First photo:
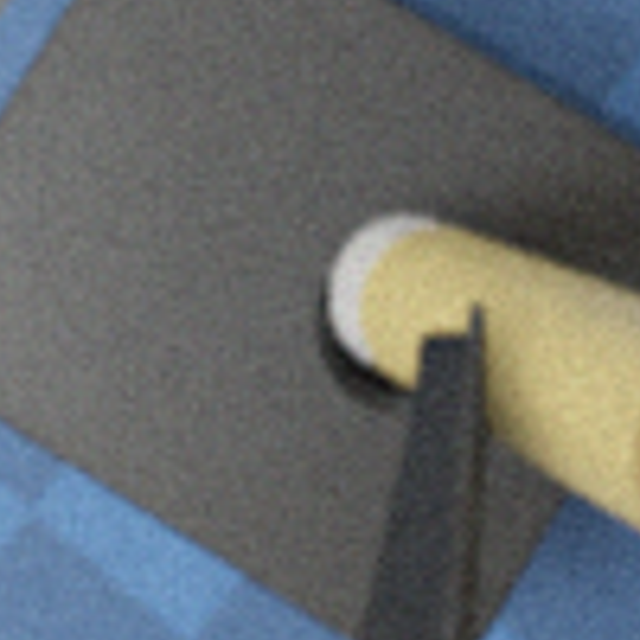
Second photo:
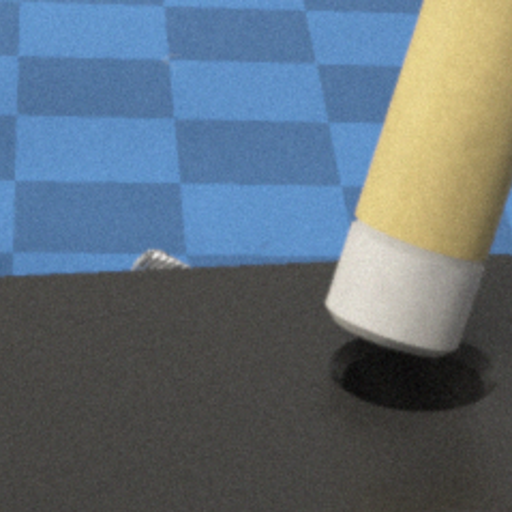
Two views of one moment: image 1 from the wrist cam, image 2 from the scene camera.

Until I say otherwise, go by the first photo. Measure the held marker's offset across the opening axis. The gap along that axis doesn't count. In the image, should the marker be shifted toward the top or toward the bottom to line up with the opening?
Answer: Toward the bottom
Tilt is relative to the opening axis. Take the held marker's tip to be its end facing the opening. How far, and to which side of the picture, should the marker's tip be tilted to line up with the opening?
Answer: 22° to the right
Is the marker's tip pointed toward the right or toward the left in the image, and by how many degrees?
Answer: Toward the left, 22°
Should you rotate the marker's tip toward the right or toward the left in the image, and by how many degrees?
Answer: Toward the right, 22°
